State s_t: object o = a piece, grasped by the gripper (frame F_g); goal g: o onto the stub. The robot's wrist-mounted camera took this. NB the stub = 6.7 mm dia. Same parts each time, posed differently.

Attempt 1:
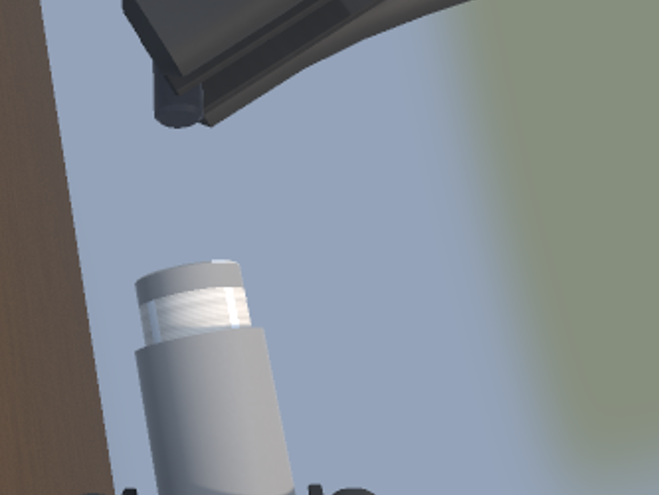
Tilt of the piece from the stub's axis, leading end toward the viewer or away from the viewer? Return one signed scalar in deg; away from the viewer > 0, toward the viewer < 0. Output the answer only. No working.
-7

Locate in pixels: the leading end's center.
x=186, y=273

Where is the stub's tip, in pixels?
x=178, y=119

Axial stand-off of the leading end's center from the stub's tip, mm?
20.8 mm

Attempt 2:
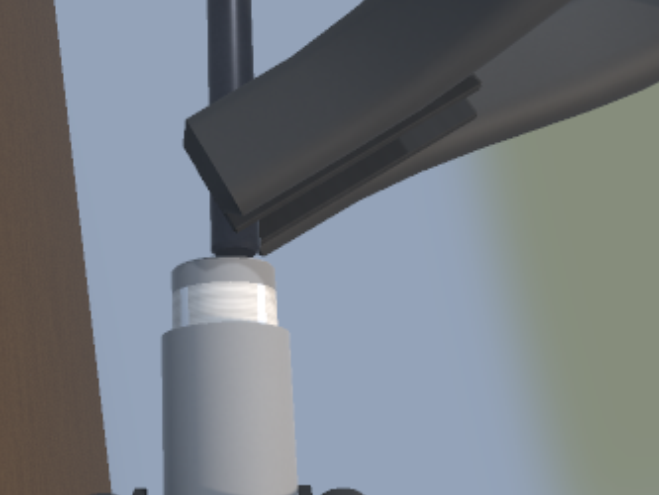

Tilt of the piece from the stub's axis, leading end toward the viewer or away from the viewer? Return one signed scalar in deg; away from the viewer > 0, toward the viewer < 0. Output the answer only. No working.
-5

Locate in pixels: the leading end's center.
x=223, y=270

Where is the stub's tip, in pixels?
x=235, y=254

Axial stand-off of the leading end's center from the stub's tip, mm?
2.1 mm

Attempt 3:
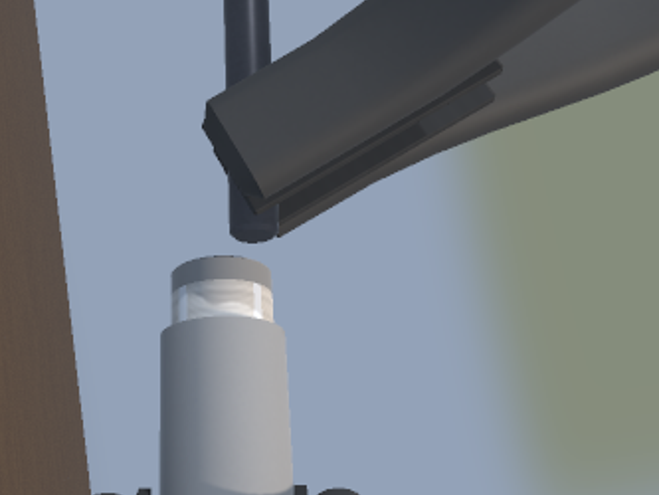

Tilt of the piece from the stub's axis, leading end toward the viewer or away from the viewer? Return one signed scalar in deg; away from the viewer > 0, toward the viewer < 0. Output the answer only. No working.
+3

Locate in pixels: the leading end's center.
x=220, y=274

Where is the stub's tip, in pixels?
x=254, y=236

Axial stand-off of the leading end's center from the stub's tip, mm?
3.6 mm

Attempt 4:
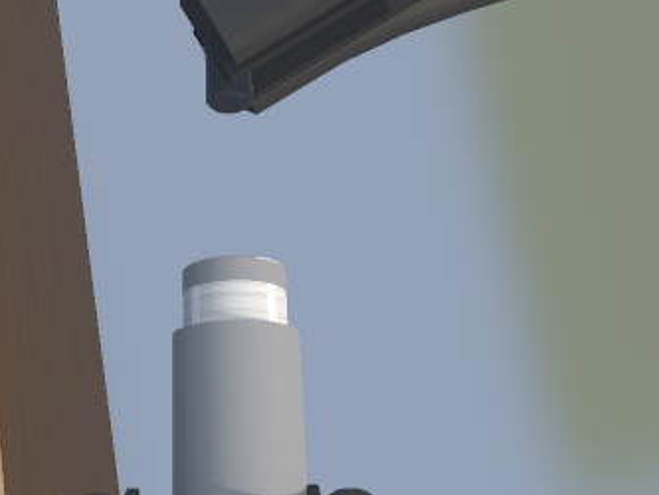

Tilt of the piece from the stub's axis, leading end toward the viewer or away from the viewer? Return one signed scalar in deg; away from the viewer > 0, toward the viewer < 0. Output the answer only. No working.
0

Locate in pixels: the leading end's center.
x=233, y=270

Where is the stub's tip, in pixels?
x=229, y=105

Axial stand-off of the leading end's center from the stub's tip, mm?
24.9 mm
